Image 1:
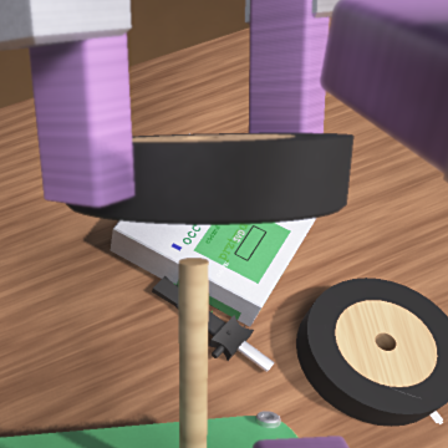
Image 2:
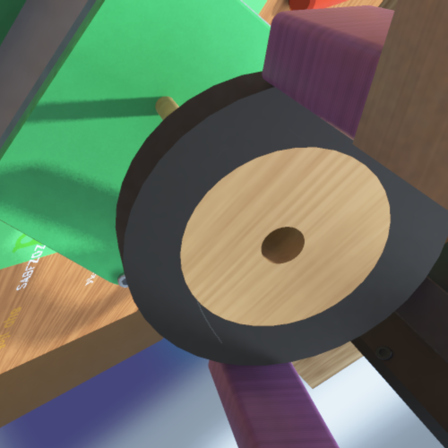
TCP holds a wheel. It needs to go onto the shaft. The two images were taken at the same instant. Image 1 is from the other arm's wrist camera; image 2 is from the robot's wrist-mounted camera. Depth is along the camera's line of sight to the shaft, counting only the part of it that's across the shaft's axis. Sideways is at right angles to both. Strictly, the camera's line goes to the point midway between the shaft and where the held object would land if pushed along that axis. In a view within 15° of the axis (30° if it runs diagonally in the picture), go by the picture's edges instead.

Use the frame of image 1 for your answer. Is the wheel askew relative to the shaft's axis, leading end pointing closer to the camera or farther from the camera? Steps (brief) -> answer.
Leading end at [198, 203]
10 mm back along its center line: [200, 154]
If it were straight, that would be at [198, 154]
The difference has a component of 0.4 px farther from the camera
At about 0.6 px/mm, that's 0.4 / 0.6 = 0.7 mm
Its back end leans asin(0.7 / 10) = 4° that way, so its leading end points closer to the camera
=> closer
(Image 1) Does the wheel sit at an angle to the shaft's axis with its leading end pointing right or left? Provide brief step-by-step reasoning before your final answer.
Leading end at [198, 203]
10 mm back along its center line: [200, 154]
If it were straight, that would be at [198, 154]
The difference has a component of 1.7 px right
At about 5.14 px/mm, that's 1.7 / 5.14 = 0.3 mm
Its back end leans asin(0.3 / 10) = 2° that way, so its leading end points left
=> left
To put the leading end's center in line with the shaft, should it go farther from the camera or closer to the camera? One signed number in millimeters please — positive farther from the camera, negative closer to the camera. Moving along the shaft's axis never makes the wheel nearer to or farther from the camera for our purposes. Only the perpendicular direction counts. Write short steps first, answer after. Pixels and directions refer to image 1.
Image 1: leading end at [198, 203], shaft at [193, 261]
Image 2: leading end at [253, 213], shaft at [222, 181]
Let g be the gap along the axis, d the offset away from image 1's camera, and s the offset to the right in image 1
s ≈ 1.0 mm
In image 1 it looks 11.8 mm out along the axis: 0.96 g + 0.28 d = 11.8
In image 2 it looks 8.6 mm out along the axis: 0.52 g - 0.85 d + 0.03 s = 8.6
Solving: g = 12.9 mm, d = -2.2 mm
=> 2.2
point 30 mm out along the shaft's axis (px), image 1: [193, 118]
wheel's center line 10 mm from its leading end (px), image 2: [274, 236]
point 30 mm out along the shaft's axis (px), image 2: [281, 257]
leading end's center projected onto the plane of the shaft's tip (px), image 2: [231, 185]
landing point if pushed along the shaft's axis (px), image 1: [198, 264]
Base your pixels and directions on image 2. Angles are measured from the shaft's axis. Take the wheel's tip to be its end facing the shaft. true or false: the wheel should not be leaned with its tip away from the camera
true
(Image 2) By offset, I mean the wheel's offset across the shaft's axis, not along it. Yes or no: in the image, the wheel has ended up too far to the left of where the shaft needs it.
No
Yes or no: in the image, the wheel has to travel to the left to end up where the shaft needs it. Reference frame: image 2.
Yes
